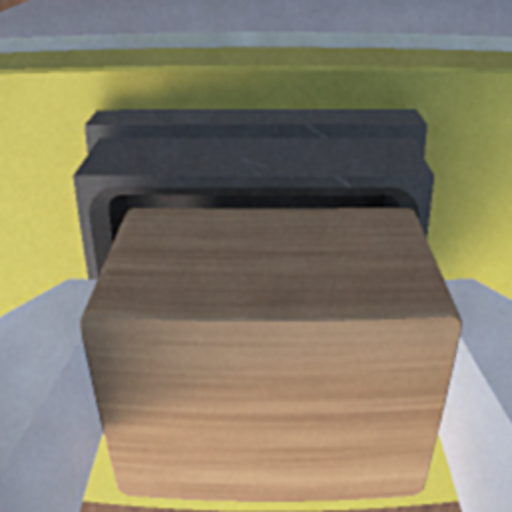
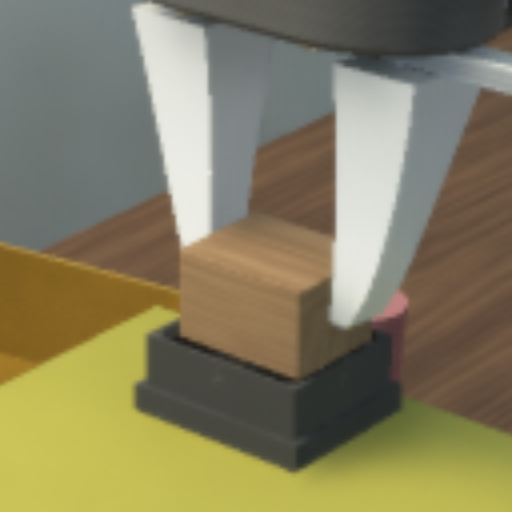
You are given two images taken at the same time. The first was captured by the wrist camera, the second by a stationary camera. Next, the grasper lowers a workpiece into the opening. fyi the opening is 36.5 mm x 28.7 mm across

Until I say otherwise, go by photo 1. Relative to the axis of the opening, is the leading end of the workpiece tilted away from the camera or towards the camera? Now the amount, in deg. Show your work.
If it were straight, the workpiece would be seen about 36° from end-on
It's seen about 36° from end-on
Its back end leans 36 - 36 = 0°
Answer: 0°
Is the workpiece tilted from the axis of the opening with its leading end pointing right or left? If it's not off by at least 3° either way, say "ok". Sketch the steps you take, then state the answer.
Leading end at [270, 302]
20 mm back along its center line: [270, 412]
If it were straight, that would be at [270, 412]
The difference has a component of 0.0 px right
At about 9.74 px/mm, that's 0.0 / 9.74 = 0.0 mm
Its back end leans asin(0.0 / 20) = 0° that way
Answer: ok
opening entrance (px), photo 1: [254, 301]
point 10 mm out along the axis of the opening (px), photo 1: [252, 350]
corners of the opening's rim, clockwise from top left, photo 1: [102, 201], [404, 201], [383, 379], [128, 377]
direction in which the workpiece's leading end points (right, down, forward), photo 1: [0.00, -0.35, 0.94]
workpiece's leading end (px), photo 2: [276, 337]
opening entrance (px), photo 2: [268, 334]
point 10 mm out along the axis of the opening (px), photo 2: [269, 295]
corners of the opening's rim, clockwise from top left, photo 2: [167, 333], [246, 292], [370, 336], [292, 380]
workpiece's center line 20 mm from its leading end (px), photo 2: [277, 258]
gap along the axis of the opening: 0.1 mm
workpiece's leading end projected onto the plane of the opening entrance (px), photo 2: [275, 337]
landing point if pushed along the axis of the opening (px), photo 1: [270, 301]
